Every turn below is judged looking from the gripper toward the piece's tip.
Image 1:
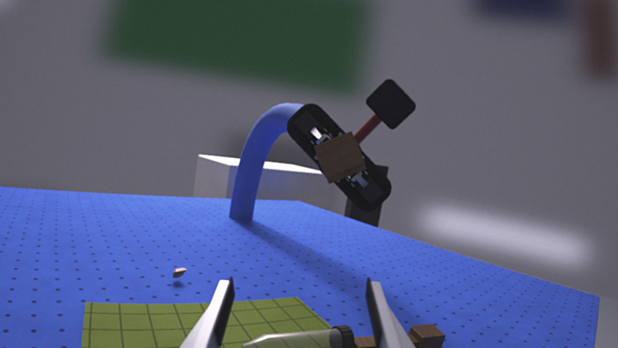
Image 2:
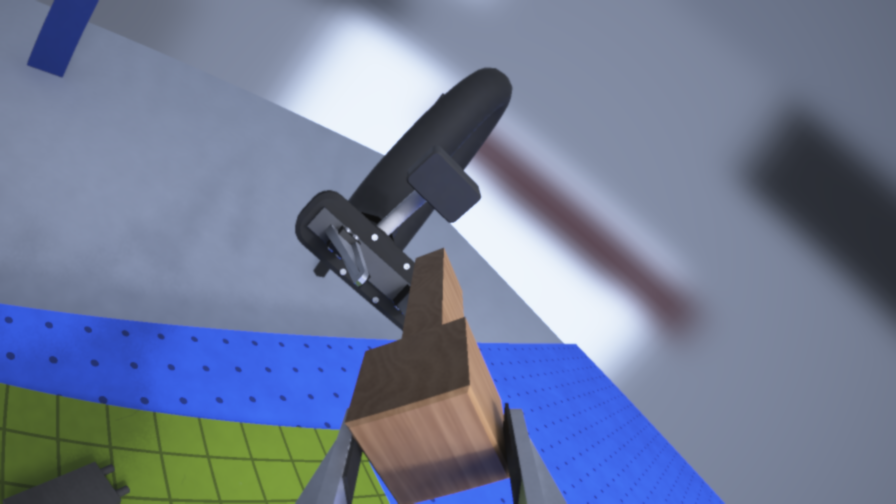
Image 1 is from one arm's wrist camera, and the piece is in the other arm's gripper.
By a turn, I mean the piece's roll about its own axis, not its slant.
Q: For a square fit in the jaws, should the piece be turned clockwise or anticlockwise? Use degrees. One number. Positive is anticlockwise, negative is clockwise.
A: -22

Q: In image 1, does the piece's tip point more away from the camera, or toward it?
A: Toward
